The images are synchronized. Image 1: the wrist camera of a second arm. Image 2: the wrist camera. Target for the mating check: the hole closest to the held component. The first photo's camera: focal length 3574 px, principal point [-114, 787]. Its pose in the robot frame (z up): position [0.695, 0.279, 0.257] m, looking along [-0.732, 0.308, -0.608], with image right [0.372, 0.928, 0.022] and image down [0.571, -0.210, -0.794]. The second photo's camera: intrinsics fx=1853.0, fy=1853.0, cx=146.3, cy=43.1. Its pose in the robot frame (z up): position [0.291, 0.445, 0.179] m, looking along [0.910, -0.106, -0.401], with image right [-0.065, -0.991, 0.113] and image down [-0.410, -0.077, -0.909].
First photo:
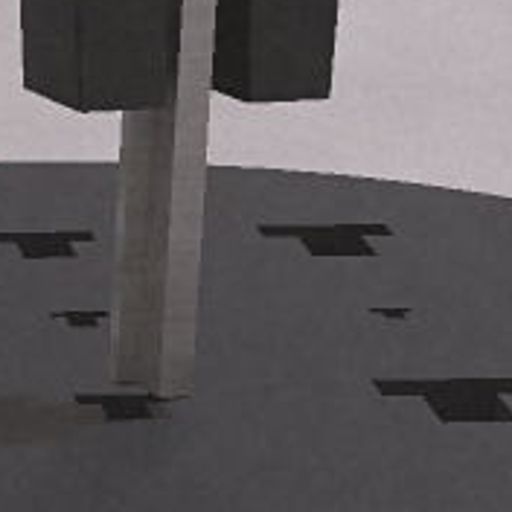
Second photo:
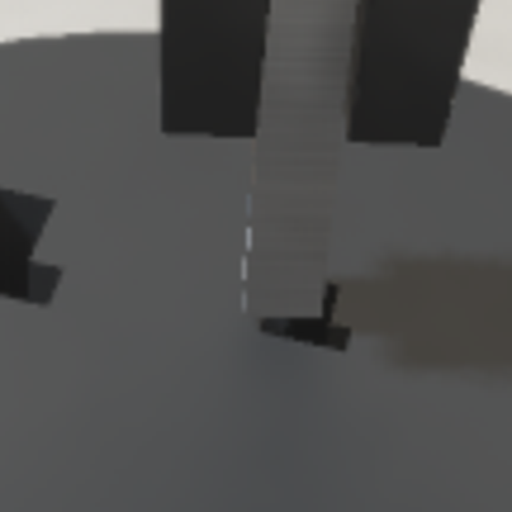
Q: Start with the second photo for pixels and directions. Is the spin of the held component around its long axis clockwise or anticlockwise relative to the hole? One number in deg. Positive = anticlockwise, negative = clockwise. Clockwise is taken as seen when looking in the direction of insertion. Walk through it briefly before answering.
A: Across its leading end, its midline runs from [246, 291] to [314, 293]
Matched to the hole, that would run from [247, 285] to [313, 299]
So it's rolled about 14° anticlockwise
=> 14

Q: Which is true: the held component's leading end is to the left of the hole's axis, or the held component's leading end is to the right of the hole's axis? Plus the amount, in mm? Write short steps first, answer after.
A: Leading end at [280, 292], hole at [310, 310]
Gap along the axis ≈ 1.5 mm
Pushed straight in, it lands at [278, 303]
Its miss has a component of 32.7 px to the left
Scale that way ≈ 10.36 px/mm
Offset = 32.7 / 10.36 = 3.2 mm
=> 3.2 mm left
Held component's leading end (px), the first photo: [159, 389]
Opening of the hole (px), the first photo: [125, 406]
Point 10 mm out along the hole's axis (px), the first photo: [128, 300]
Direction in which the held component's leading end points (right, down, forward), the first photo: [-0.03, 0.93, 0.37]
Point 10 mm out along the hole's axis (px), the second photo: [321, 237]
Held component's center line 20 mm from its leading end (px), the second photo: [294, 136]
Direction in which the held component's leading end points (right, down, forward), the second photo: [-0.02, 0.78, 0.62]
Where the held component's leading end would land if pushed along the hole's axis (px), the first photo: [159, 406]

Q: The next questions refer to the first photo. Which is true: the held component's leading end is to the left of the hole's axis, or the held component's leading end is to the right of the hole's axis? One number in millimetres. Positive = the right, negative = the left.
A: 3.1

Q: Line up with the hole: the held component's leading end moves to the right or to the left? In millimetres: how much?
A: 3.1 mm left
